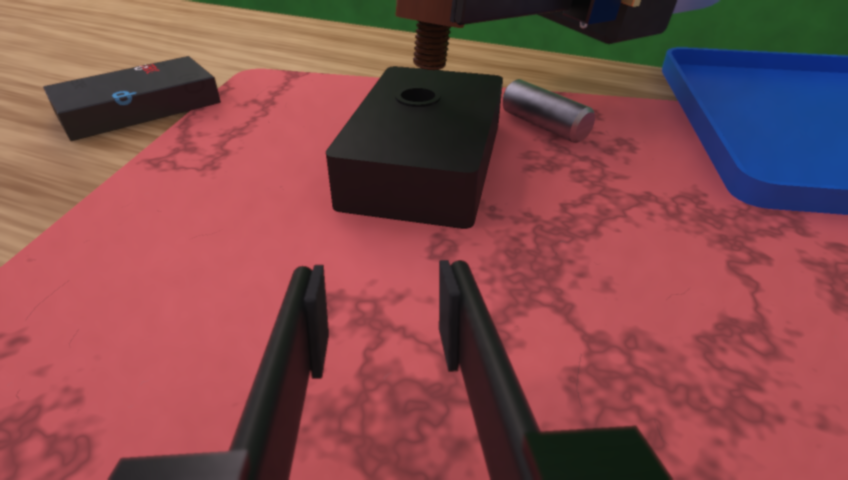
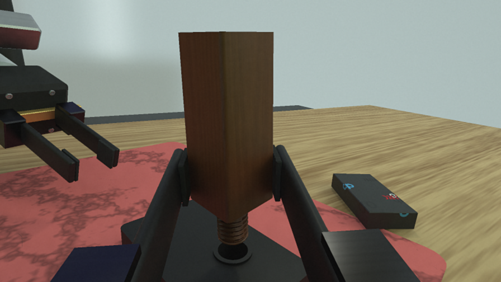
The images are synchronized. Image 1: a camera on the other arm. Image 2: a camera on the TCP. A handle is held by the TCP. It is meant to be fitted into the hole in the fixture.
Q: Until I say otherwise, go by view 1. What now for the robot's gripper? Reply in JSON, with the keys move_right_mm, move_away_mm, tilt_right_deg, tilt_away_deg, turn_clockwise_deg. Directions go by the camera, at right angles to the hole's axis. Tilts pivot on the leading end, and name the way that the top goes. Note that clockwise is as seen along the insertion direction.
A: {"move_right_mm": -5.3, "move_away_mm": -3.3, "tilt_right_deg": -6, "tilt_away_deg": 0, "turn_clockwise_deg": 0}
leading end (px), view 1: (429,64)
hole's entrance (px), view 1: (417,94)
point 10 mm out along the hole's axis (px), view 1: (417,74)
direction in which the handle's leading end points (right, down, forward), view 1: [-0.11, 0.77, 0.63]
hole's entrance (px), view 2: (232,249)
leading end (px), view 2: (233,235)
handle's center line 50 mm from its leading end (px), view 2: (229,144)
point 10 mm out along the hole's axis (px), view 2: (233,233)
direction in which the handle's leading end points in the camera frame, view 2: [0.00, 0.94, 0.35]
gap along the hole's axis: 13.5 mm
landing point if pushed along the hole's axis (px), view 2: (232,257)
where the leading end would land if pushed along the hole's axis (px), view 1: (428,92)
